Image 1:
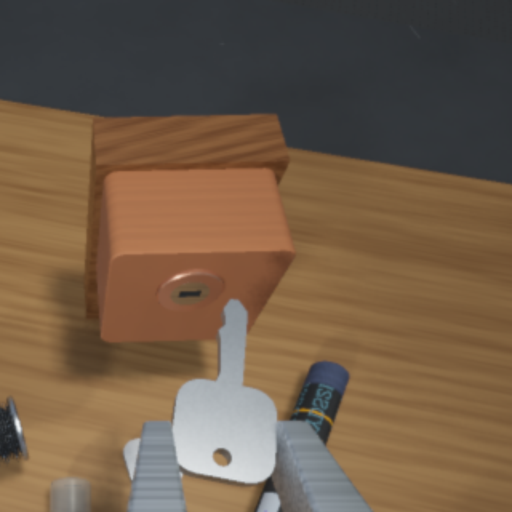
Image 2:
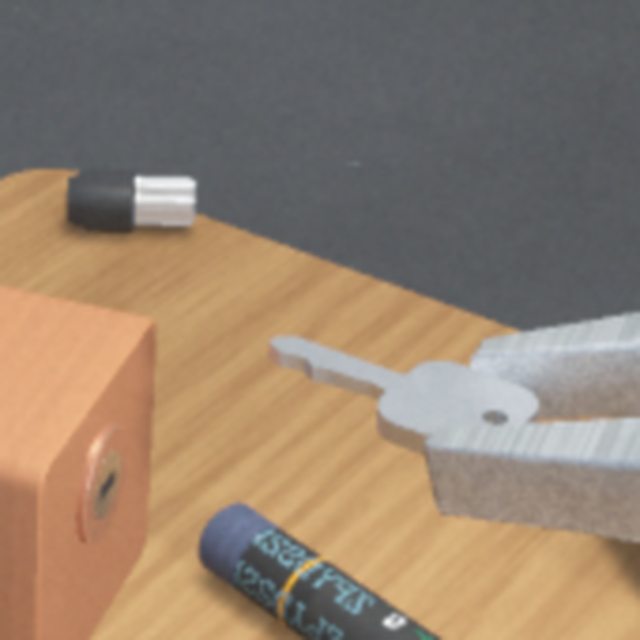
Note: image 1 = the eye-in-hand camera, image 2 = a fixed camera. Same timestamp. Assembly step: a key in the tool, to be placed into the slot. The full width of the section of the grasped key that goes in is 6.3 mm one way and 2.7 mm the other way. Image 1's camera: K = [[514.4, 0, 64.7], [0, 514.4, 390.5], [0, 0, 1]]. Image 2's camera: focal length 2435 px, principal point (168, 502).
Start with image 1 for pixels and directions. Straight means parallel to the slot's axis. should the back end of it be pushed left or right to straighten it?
right
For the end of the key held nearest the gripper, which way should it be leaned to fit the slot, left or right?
right
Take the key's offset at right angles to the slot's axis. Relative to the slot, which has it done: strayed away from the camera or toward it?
toward
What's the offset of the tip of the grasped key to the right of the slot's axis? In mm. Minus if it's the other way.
10.6
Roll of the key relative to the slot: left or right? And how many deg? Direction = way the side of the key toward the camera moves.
0.0 deg
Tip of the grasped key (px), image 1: (233, 303)
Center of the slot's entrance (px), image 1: (189, 293)
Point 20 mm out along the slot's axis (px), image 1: (198, 348)
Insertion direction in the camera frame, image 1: [-0.03, -0.91, 0.42]
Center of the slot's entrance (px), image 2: (107, 484)
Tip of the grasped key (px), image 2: (271, 347)
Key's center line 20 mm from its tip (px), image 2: (382, 387)
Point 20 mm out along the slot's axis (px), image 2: (219, 511)
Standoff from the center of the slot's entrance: 27.0 mm
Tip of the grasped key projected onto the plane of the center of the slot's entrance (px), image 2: (111, 312)
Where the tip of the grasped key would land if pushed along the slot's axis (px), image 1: (215, 215)
